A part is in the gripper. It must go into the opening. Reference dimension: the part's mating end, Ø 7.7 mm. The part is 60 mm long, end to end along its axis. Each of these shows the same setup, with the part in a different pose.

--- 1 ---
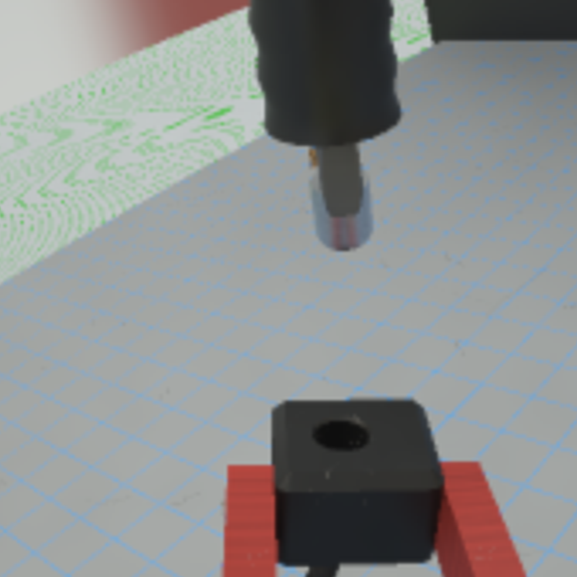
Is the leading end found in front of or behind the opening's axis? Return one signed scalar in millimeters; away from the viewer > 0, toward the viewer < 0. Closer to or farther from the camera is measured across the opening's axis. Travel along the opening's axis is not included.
3

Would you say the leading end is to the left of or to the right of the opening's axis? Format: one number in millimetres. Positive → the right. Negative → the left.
-1

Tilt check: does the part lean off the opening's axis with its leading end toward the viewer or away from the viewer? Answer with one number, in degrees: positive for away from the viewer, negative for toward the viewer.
8

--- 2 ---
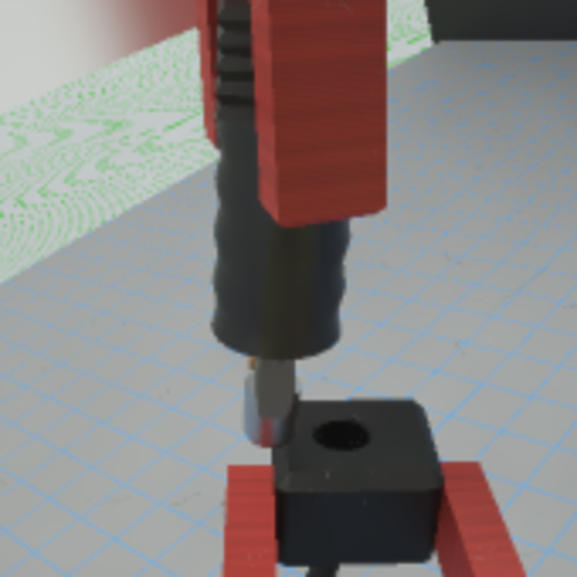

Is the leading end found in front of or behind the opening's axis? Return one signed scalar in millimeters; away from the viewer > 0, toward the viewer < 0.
-4

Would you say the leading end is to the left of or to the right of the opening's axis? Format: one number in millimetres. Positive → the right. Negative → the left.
-10

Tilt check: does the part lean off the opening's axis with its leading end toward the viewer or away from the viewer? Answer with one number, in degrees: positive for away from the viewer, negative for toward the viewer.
0

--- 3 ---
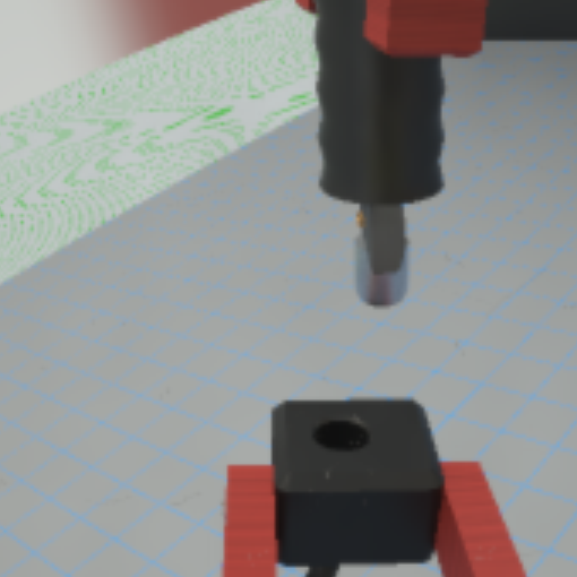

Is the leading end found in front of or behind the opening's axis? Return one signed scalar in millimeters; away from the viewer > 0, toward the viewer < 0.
10

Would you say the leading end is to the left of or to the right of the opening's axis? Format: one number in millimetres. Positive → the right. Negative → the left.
4

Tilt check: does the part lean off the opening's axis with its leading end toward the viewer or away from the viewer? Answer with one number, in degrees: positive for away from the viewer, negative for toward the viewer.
1

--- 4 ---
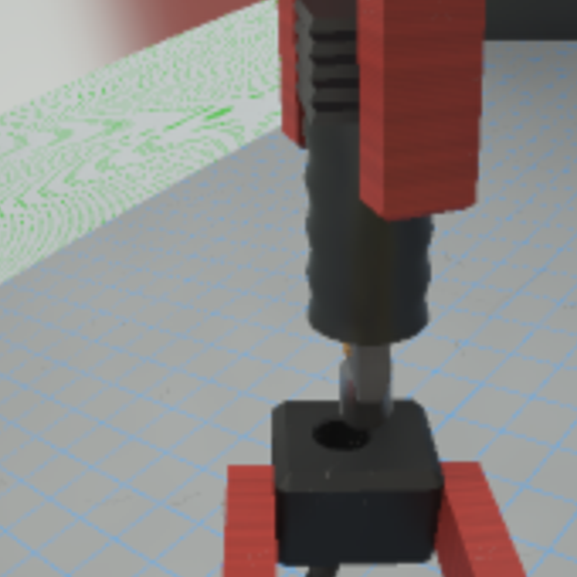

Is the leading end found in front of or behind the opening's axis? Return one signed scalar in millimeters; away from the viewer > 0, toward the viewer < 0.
4

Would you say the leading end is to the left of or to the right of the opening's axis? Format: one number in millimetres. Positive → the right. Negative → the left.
3

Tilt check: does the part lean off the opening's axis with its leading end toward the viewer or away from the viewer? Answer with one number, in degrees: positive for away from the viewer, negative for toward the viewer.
1

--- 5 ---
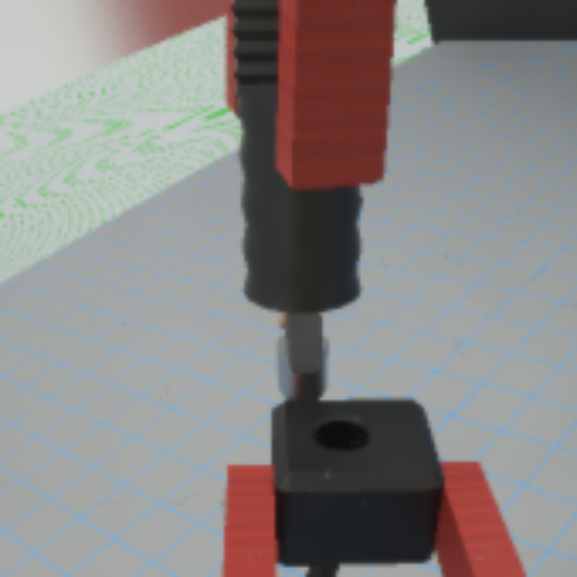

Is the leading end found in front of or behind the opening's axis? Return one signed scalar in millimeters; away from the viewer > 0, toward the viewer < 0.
9

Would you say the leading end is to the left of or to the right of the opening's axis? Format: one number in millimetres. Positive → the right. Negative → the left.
-6

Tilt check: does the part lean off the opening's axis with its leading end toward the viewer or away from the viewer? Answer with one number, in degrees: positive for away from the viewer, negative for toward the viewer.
-3

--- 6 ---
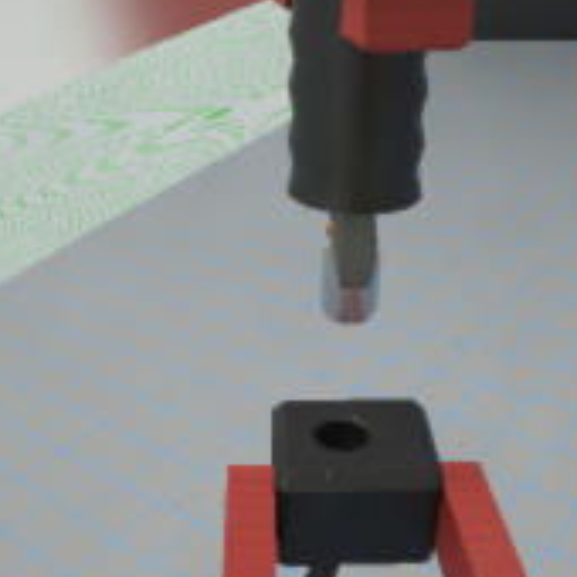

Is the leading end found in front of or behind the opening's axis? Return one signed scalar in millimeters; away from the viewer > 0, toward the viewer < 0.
0

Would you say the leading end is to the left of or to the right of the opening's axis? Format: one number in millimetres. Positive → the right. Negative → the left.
0

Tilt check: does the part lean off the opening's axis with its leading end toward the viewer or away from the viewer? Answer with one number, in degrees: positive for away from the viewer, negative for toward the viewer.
0
